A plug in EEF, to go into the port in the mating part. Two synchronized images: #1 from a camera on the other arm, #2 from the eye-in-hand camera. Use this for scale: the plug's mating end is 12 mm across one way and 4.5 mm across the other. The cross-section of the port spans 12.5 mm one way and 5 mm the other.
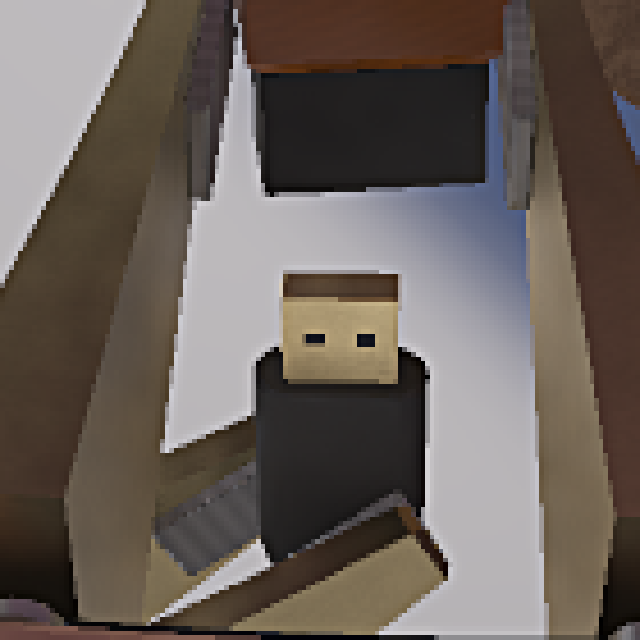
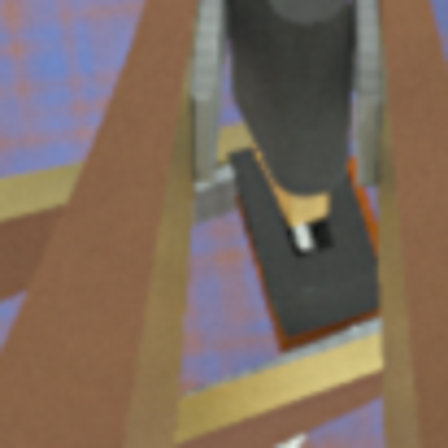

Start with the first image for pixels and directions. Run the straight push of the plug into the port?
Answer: No. Swing the plug's tail end 9° toward the viewer, pivoting on its tip. Twist it 8° clockwise, as seen from its tail end. Shift the plug 2.7 mm to the right. Then guide it straight in.
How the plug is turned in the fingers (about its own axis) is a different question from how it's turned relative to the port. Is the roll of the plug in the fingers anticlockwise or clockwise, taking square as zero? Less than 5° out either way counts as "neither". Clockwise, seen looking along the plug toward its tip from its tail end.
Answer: anticlockwise
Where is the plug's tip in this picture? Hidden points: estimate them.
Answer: (340, 284)
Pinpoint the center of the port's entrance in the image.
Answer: (366, 159)
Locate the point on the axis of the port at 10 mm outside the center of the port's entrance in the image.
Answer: (366, 246)
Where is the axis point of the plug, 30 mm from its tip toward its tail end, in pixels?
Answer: (341, 484)
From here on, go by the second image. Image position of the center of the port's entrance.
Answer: (301, 209)
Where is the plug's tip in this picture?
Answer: (289, 179)
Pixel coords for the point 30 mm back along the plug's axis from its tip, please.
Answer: (289, 40)
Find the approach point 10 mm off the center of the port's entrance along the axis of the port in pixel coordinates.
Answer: (289, 175)
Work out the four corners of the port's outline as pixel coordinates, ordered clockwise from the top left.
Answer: (269, 171), (307, 160), (335, 246), (295, 259)
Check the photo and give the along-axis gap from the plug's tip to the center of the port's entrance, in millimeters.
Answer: 14.4 mm
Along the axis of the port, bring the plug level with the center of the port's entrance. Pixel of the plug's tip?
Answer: (308, 227)
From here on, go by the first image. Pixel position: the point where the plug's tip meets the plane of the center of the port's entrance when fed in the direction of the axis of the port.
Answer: (339, 161)
